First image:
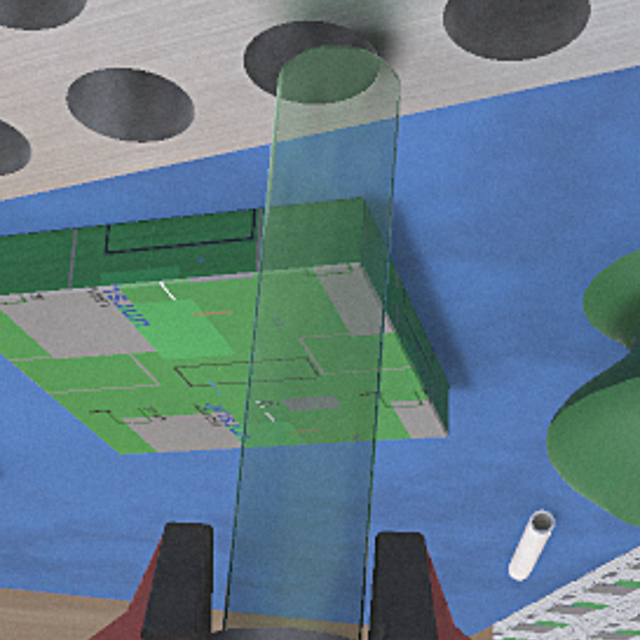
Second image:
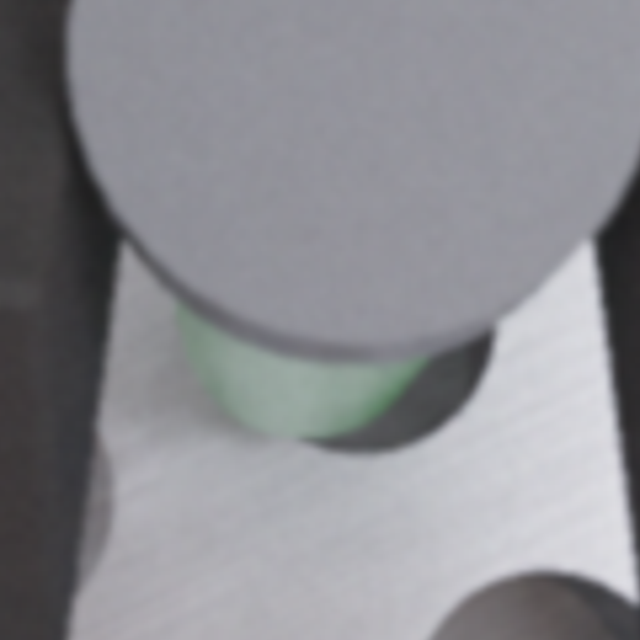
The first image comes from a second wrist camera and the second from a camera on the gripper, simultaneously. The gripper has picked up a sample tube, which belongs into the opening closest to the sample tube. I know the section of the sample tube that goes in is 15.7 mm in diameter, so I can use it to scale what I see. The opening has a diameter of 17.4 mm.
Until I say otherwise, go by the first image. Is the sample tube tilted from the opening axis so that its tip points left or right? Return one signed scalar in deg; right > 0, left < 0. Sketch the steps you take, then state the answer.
Tip at (340, 79)
50 mm back along its center line: (308, 449)
If it were straight, that would be at (323, 449)
The difference has a component of 15.4 px left
At about 8.58 px/mm, that's 15.4 / 8.58 = 1.8 mm
Its tail end leans asin(1.8 / 50) = 2° that way, so its tip points right
Answer: 2
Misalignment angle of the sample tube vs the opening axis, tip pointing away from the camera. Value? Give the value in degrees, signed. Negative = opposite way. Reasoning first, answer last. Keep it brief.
Tip at (340, 79)
50 mm back along its center line: (308, 449)
If it were straight, that would be at (323, 449)
The difference has a component of 0.1 px farther from the camera
At about 2.92 px/mm, that's 0.1 / 2.92 = 0.0 mm
Its tail end leans asin(0.0 / 50) = 0° that way
Answer: 0
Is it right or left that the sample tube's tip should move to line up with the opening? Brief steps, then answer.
Tip at (340, 79), opening at (311, 64)
Gap along the axis ≈ 2.0 mm
Pushed straight in, it lands at (340, 66)
Its miss has a component of 29.4 px right
Scale that way ≈ 7.85 px/mm
Offset = 29.4 / 7.85 = 3.7 mm
Answer: left
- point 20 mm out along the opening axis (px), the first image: (304, 203)
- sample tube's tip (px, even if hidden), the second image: (304, 311)
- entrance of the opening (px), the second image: (363, 315)
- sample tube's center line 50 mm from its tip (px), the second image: (331, 193)
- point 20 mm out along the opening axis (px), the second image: (367, 279)
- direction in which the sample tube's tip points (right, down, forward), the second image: [-0.07, 0.30, 0.95]
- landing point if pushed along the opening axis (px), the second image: (305, 314)
